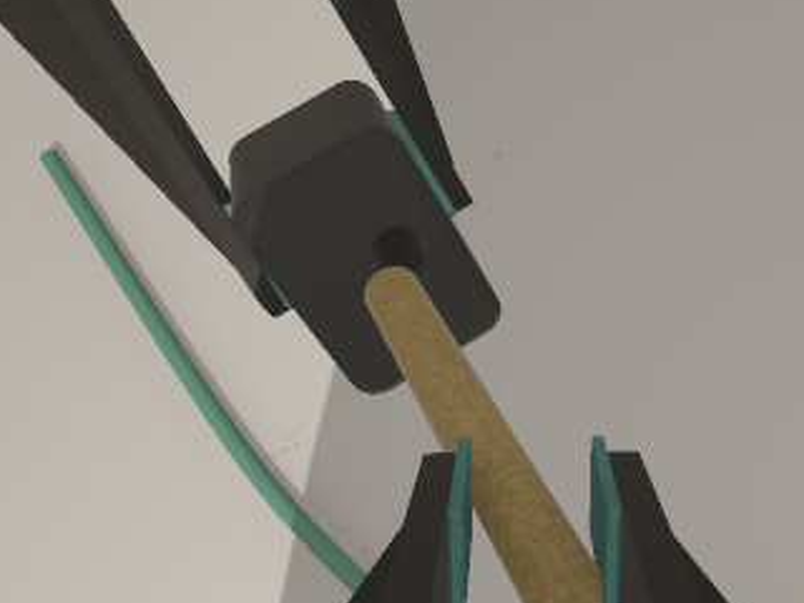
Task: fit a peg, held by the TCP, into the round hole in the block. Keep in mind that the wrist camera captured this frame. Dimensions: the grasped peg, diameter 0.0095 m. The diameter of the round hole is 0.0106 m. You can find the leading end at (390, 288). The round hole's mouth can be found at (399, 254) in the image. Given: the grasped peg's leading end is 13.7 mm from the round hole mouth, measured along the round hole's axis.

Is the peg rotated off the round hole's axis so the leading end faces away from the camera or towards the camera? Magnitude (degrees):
towards, 7°

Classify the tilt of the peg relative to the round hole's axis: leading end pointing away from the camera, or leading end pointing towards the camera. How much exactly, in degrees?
towards, 7°

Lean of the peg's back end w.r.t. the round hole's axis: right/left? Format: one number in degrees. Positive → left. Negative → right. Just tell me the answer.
-5

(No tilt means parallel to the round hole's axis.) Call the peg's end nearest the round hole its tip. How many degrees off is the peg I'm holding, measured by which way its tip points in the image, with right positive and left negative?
-5°

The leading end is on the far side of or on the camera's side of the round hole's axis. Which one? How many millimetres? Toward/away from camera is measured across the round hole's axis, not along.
camera's side, 0.9 mm

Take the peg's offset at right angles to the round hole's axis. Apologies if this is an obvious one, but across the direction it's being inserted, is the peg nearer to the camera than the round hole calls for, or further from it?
nearer

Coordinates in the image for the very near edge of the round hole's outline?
(389, 229)

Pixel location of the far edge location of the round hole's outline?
(408, 278)

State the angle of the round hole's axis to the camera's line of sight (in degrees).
25°

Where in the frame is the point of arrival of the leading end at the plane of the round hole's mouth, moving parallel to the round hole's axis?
(378, 257)

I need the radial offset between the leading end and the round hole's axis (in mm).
3.7 mm
